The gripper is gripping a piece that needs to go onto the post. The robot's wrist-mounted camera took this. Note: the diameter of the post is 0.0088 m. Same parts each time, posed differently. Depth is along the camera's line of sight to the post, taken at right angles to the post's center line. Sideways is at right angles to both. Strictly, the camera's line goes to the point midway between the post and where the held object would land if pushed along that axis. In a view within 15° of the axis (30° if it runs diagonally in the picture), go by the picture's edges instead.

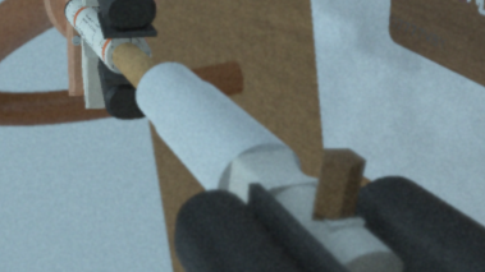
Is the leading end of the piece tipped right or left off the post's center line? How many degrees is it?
7° left

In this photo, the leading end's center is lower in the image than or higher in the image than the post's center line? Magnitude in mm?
1.8 mm higher

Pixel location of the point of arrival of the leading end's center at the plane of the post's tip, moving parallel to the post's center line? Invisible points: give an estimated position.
(145, 72)

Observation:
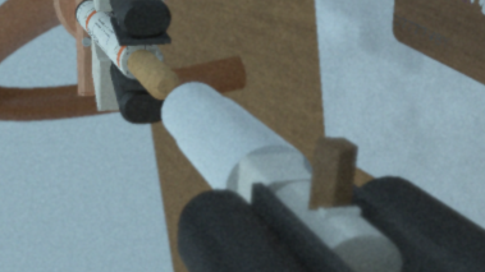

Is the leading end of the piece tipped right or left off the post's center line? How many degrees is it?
0°

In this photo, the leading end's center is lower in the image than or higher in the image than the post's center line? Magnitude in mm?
0.0 mm

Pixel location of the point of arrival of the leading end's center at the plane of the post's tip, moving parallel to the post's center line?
(166, 86)

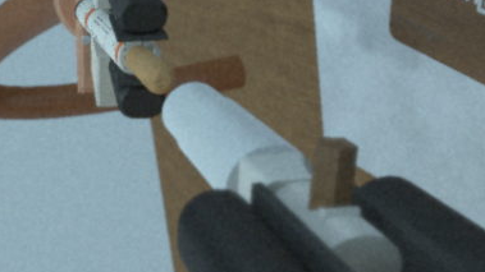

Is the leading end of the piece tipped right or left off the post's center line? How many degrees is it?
0°

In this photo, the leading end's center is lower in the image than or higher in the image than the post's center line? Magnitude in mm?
0.2 mm lower

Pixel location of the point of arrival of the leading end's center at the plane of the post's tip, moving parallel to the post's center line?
(161, 82)

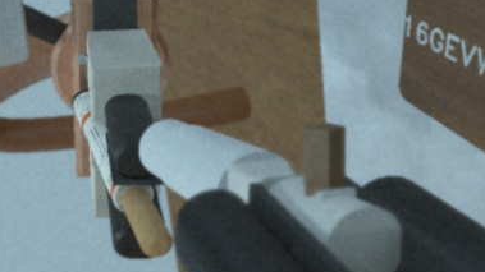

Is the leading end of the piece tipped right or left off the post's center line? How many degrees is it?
11° left

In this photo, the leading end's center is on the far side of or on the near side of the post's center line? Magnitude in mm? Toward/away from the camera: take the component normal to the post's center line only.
26.0 mm to the near side

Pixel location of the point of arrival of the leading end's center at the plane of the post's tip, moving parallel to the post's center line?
(165, 145)

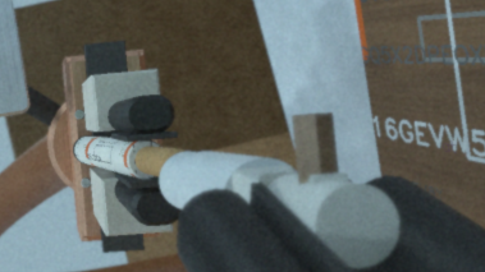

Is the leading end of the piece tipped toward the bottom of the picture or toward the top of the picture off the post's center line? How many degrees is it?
1° up

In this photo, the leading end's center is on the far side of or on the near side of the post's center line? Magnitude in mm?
1.4 mm to the near side

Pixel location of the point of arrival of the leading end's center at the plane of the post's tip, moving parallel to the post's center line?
(173, 177)

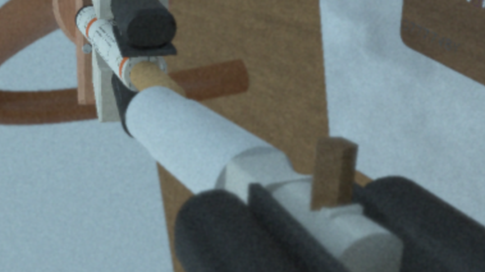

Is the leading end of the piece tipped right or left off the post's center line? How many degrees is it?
9° left

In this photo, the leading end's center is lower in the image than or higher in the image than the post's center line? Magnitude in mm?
0.1 mm higher

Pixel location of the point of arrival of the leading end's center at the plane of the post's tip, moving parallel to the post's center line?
(143, 102)

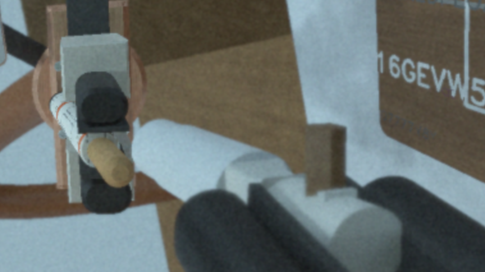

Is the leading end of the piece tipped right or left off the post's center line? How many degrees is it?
8° left

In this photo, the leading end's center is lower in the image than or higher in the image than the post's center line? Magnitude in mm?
9.7 mm higher

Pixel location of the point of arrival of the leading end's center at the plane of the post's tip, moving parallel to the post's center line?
(147, 138)

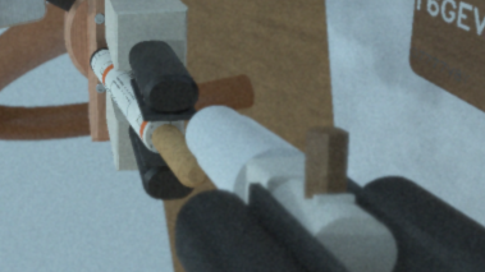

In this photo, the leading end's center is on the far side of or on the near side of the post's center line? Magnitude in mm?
8.3 mm to the near side

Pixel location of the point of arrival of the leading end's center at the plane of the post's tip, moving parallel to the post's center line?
(209, 128)
